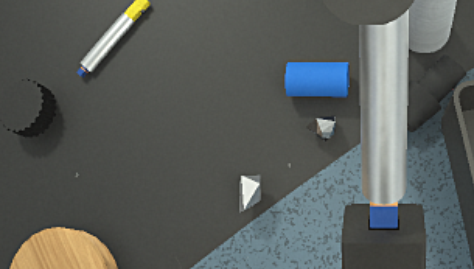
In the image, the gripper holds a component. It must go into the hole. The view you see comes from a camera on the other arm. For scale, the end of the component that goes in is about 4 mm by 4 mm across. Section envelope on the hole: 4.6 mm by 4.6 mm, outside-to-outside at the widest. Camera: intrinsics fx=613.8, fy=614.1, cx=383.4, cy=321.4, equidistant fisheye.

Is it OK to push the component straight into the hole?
Yes. It's lined up and straight, so push it straight in.

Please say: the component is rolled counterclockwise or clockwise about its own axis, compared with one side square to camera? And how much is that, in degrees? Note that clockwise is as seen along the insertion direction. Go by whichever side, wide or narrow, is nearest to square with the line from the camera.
0°
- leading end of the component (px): [383, 221]
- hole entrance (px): [383, 222]
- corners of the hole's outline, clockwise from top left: [368, 215], [398, 215], [399, 230], [368, 230]
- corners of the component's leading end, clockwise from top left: [370, 215], [397, 215], [397, 228], [370, 228]
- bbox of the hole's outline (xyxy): [368, 215, 399, 230]
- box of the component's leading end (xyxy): [370, 215, 397, 228]
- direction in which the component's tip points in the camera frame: [0.00, 0.79, 0.62]
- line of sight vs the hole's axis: 61°

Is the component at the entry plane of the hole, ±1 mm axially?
yes
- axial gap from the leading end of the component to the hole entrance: 0.2 mm
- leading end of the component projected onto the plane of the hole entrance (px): [383, 222]
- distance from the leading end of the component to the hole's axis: 0.0 mm
